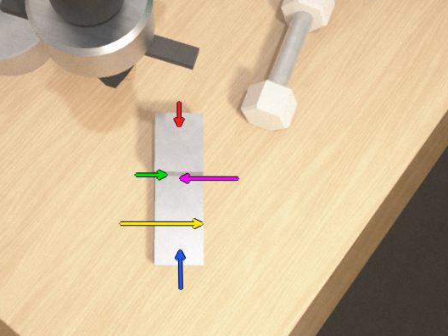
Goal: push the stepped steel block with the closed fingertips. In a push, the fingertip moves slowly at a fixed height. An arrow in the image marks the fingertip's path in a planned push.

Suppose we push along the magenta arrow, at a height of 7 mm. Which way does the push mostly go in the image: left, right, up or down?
left

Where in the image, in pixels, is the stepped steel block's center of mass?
[178, 177]

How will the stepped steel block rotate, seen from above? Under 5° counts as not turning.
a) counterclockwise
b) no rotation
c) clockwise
b
